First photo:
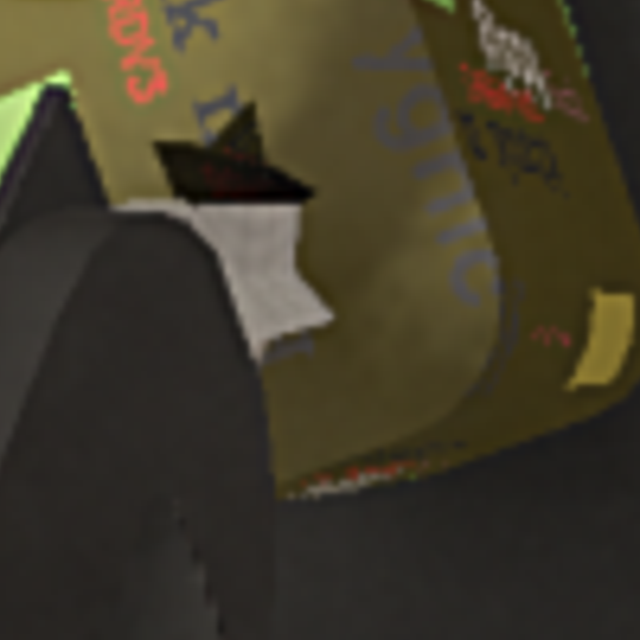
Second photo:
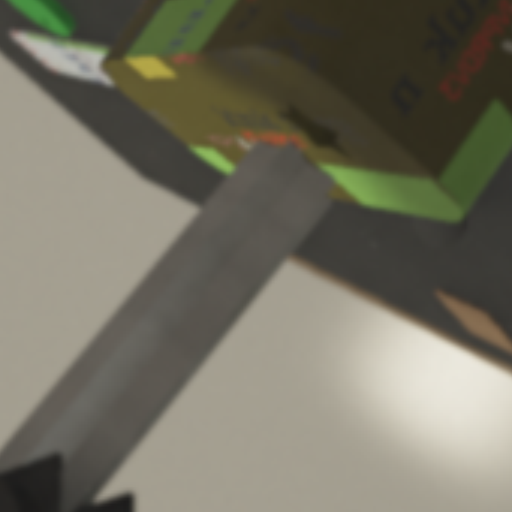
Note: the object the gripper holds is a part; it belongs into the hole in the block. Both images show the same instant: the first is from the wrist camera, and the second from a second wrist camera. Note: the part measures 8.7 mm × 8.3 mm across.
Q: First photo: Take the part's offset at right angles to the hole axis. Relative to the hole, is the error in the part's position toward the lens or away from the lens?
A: Toward the lens

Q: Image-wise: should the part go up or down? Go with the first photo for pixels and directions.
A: Up

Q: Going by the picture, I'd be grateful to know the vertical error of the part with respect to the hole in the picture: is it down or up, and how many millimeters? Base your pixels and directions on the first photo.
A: Down, 4.0 mm

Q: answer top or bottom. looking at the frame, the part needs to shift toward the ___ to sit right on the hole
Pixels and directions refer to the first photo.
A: top

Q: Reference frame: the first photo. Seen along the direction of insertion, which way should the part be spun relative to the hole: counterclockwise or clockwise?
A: It should be spun counterclockwise.

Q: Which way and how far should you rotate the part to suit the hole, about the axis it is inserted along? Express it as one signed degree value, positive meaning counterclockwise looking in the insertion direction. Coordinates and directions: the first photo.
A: +21°

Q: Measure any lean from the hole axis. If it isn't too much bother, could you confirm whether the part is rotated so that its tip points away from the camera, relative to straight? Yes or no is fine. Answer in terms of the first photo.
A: Yes

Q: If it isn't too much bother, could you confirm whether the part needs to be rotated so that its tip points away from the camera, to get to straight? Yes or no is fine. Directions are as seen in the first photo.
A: No

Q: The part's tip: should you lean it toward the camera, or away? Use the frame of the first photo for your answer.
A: toward
